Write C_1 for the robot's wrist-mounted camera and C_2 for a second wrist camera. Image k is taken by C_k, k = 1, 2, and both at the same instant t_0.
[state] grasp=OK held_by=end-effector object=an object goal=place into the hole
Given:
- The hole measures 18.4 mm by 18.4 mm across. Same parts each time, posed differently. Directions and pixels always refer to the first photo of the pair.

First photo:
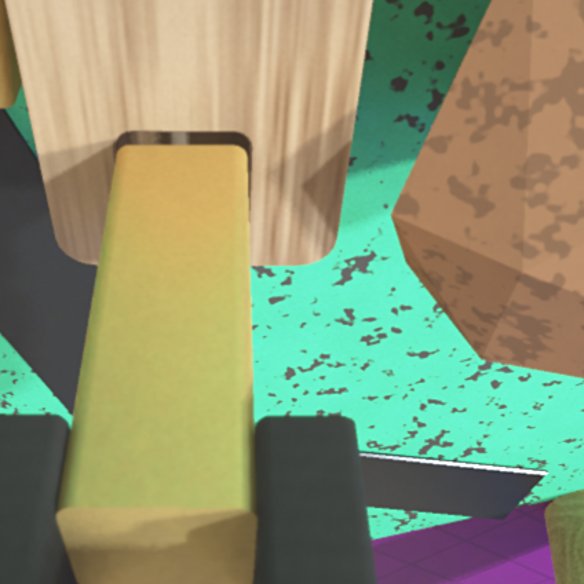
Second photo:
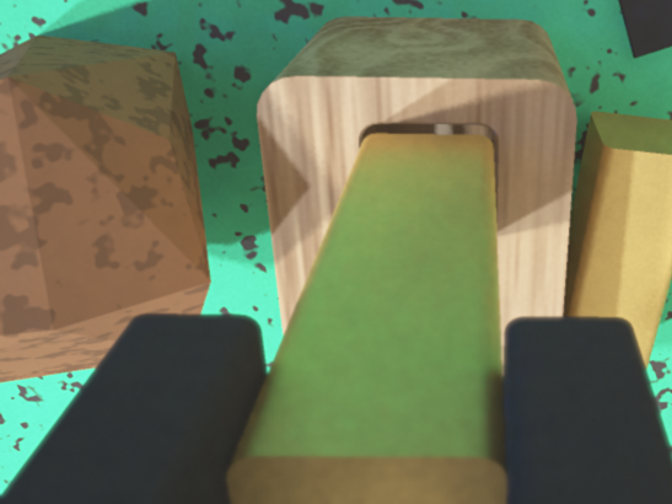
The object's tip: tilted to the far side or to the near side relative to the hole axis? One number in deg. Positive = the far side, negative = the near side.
0.0

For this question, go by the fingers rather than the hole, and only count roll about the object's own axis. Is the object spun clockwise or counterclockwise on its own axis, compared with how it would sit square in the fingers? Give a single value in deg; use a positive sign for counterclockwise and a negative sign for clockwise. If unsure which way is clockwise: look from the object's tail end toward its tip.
0.0

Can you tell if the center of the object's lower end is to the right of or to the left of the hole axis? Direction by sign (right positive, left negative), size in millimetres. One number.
0

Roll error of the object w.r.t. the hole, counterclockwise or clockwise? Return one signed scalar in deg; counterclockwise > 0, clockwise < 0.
0.0

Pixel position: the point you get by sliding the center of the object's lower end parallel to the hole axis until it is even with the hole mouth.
(184, 186)

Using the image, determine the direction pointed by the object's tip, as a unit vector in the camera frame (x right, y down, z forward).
[0.01, -0.72, 0.69]

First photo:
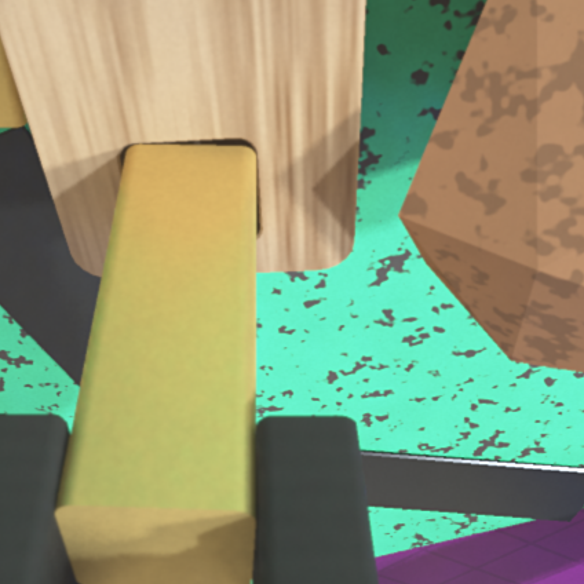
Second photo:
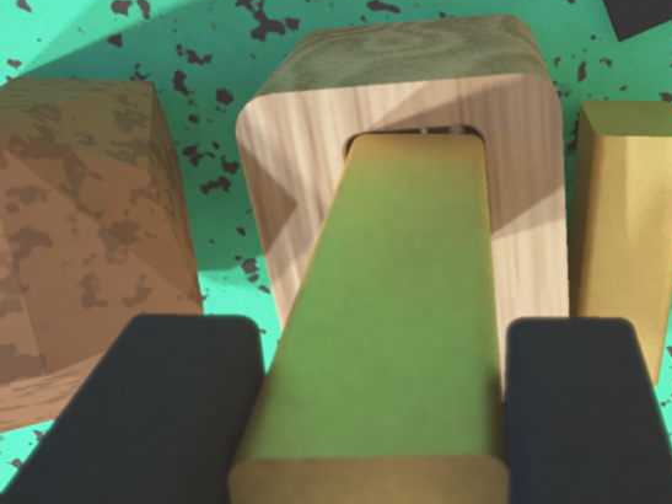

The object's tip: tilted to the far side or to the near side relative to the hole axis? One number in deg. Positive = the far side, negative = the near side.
0.0

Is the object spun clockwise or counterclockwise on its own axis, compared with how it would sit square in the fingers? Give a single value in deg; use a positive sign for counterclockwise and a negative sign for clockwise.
0.0

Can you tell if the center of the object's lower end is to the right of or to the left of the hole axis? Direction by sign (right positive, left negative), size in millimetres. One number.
0

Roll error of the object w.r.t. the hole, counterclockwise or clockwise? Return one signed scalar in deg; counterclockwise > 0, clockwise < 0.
-5.2

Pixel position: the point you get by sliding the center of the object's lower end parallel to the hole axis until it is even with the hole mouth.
(192, 195)

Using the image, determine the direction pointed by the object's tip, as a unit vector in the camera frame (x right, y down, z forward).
[0.04, -0.72, 0.69]

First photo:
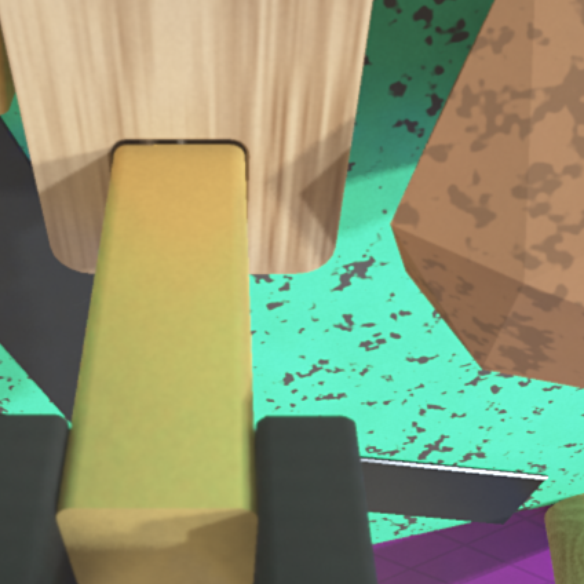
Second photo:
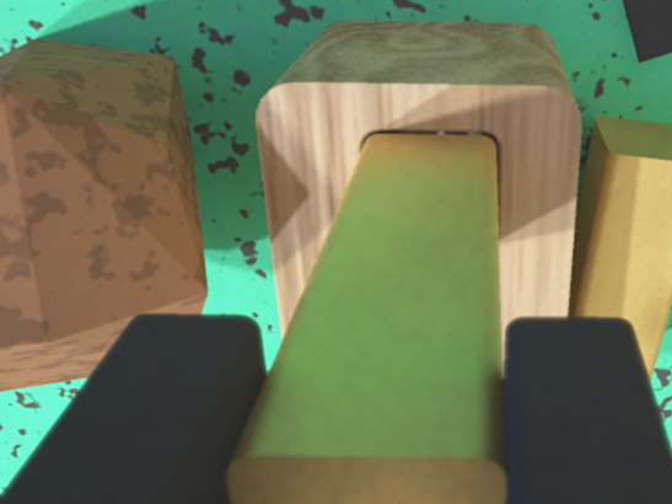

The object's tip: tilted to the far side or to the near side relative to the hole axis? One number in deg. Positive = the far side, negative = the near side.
0.0

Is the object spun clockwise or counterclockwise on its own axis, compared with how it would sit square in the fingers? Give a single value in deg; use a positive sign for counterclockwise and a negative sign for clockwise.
0.0

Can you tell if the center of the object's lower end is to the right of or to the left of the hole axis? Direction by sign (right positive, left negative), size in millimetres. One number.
0

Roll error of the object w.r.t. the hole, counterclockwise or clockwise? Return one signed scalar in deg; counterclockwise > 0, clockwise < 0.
0.0

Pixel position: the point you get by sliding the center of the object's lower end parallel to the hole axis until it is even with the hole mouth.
(181, 195)

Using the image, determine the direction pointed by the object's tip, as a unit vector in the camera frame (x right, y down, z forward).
[0.00, -0.72, 0.69]

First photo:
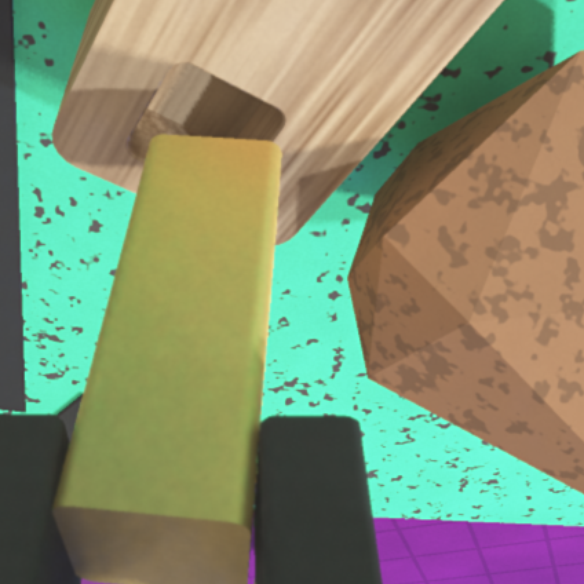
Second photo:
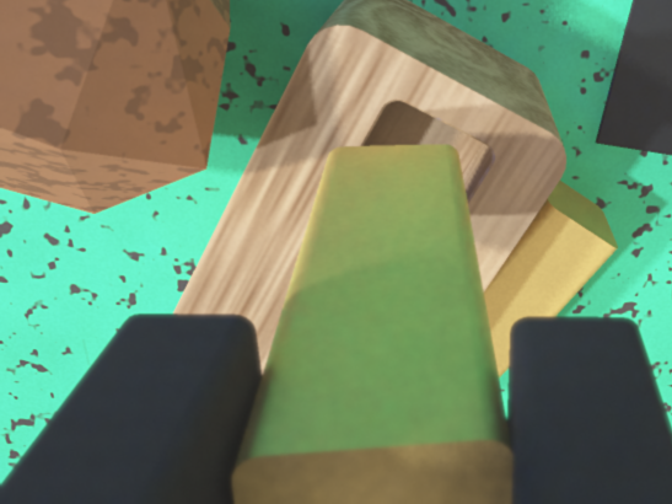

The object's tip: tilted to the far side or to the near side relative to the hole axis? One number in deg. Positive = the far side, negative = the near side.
-1.8

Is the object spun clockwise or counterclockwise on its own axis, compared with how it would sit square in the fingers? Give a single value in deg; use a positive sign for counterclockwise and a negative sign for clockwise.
0.1

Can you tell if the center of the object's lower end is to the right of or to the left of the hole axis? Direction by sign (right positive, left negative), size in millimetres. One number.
2

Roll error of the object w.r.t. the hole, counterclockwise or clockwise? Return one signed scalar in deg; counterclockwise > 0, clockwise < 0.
29.3

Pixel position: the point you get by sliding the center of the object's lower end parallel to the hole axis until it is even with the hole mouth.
(219, 137)

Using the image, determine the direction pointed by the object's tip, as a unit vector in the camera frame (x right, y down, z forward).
[0.11, -0.74, 0.66]
